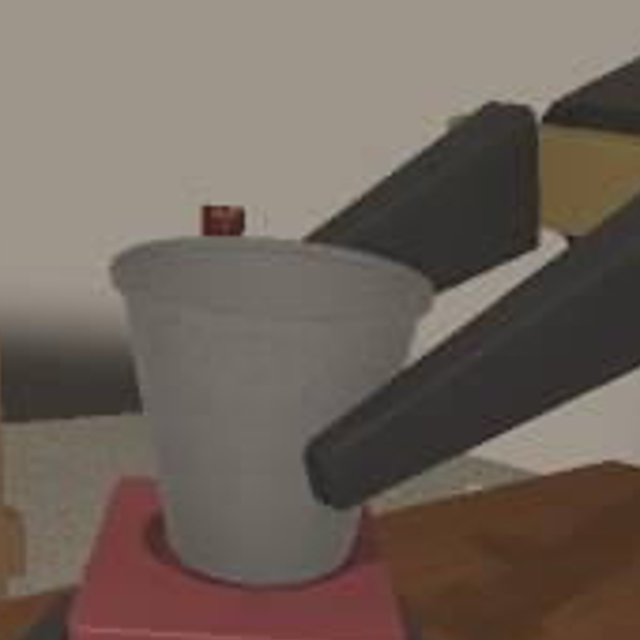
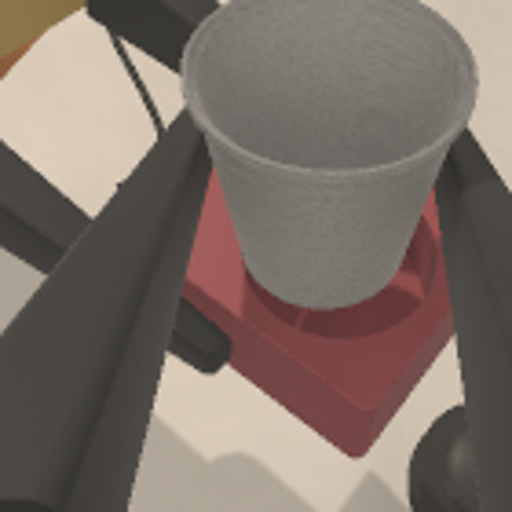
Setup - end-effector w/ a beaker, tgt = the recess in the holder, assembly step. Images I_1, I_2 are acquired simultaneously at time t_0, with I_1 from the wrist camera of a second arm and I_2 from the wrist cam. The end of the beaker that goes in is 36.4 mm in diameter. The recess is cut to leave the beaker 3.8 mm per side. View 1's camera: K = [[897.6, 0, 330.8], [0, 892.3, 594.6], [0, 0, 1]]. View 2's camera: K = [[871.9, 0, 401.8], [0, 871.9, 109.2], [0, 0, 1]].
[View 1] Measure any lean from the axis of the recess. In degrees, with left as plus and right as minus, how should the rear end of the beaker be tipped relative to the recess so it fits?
-2°
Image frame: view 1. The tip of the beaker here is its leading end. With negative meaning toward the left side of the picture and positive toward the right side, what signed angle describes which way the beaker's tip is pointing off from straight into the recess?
+2°
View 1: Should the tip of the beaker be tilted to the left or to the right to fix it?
The tip should be tilted to the left.
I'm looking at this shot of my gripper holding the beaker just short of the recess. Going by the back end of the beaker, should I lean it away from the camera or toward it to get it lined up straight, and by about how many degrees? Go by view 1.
Away from the camera, 4°
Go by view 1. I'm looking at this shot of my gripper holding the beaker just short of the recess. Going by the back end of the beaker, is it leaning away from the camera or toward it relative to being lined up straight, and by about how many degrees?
Toward the camera, 4°
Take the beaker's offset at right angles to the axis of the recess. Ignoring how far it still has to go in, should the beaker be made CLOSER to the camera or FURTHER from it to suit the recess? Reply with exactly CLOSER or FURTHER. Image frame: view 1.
FURTHER
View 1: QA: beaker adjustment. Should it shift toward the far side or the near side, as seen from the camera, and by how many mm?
Far side, 3.8 mm
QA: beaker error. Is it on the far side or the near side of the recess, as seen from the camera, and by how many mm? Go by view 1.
Near side, 3.8 mm
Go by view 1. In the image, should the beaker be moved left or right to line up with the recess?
Left
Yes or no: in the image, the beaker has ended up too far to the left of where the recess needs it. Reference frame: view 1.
No
